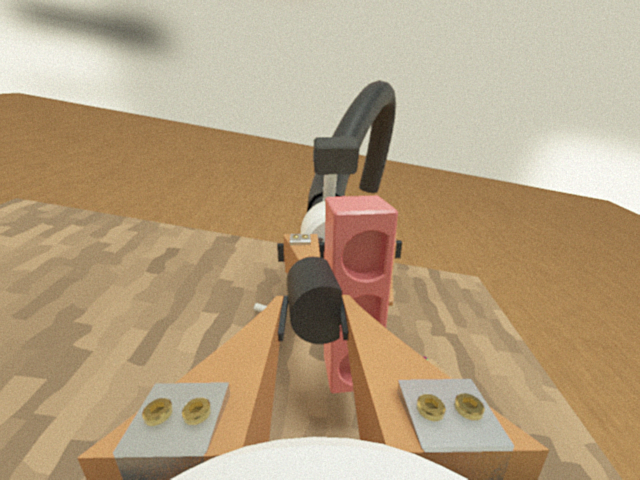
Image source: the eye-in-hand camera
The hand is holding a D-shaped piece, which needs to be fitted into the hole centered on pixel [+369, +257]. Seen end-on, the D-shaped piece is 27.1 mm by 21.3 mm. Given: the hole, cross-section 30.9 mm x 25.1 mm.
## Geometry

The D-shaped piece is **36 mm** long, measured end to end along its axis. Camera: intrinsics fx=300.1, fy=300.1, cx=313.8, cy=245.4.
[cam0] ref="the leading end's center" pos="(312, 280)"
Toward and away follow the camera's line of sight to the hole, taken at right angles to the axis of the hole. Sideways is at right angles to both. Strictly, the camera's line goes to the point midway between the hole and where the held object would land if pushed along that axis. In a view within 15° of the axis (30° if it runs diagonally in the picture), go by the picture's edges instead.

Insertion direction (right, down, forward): [-0.10, -0.38, 0.92]
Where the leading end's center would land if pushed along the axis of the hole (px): (309, 268)
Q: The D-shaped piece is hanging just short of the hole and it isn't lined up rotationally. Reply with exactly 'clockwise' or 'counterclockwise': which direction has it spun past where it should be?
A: clockwise
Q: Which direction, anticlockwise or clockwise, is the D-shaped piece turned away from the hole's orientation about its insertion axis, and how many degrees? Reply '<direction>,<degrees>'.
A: clockwise,2.3
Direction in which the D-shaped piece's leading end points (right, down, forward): [-0.13, -0.30, 0.95]
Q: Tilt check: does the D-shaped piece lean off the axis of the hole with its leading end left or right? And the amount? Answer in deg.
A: Left, 3.4°
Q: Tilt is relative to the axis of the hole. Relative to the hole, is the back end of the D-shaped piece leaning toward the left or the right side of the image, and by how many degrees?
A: Toward the right side, 3.4 degrees
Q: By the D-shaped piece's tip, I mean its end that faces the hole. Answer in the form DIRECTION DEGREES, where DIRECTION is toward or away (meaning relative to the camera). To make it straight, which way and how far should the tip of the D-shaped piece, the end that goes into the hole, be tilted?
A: toward 3.7
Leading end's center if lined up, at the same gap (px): (376, 267)
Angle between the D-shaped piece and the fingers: 7.6°
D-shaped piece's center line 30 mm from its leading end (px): (320, 308)
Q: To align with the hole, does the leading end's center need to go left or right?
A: Right
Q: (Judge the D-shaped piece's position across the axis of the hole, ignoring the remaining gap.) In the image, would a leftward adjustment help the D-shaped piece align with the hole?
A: No
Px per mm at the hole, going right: 1.8
